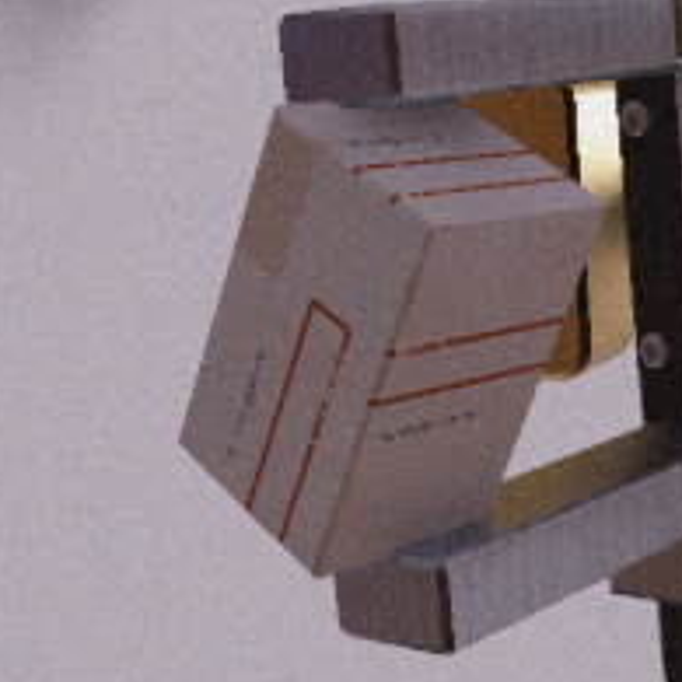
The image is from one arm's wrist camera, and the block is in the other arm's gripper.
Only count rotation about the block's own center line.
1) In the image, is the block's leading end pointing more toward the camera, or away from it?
toward

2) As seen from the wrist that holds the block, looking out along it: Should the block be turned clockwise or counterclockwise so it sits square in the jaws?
clockwise
